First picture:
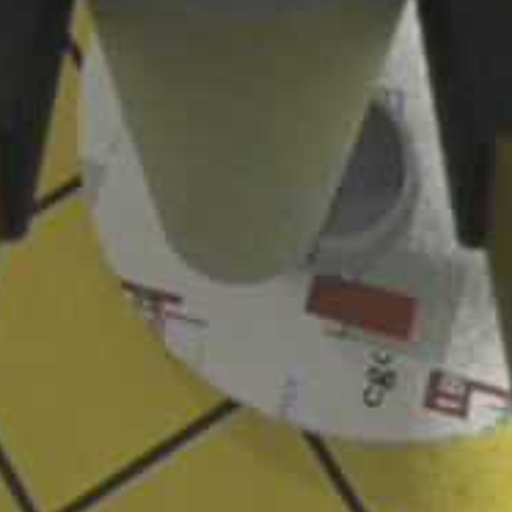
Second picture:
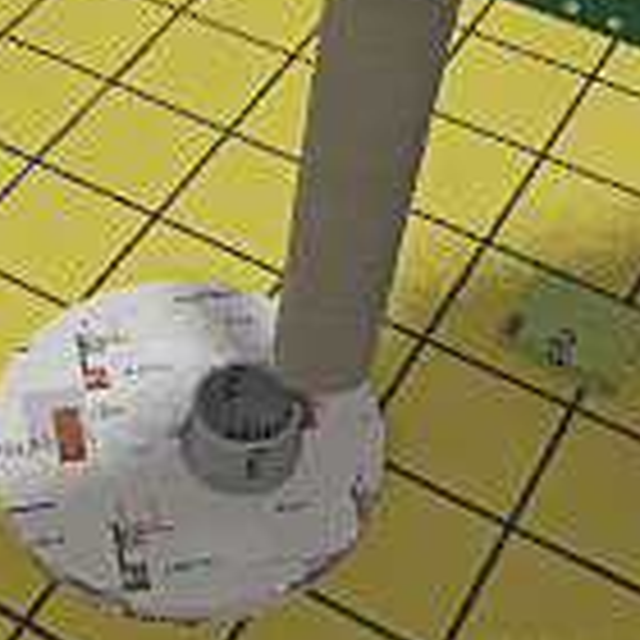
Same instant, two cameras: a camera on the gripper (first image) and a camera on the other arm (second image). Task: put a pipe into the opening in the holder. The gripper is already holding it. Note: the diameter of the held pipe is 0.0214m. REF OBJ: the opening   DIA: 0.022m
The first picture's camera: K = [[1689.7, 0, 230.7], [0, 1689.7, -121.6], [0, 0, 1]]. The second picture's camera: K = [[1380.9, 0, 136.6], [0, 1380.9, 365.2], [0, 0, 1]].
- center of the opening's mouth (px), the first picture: (329, 160)
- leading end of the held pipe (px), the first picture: (241, 198)
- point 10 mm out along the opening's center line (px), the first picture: (333, 148)
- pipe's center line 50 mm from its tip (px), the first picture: (243, 126)
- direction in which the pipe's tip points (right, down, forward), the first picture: [0.00, 0.32, 0.95]
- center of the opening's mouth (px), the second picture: (245, 403)
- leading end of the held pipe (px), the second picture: (322, 354)
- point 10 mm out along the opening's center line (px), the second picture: (249, 376)
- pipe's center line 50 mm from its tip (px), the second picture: (355, 183)
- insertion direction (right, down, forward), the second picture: [-0.01, 0.61, 0.79]
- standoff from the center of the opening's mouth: 27.4 mm
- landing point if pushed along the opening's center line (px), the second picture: (308, 430)
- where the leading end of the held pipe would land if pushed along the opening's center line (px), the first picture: (241, 226)
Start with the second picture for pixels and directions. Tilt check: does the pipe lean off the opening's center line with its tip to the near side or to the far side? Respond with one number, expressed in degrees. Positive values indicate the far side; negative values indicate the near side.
-0.1
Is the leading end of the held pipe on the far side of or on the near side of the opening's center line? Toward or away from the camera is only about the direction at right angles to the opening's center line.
near side
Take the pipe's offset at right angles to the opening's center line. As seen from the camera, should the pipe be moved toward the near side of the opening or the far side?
far
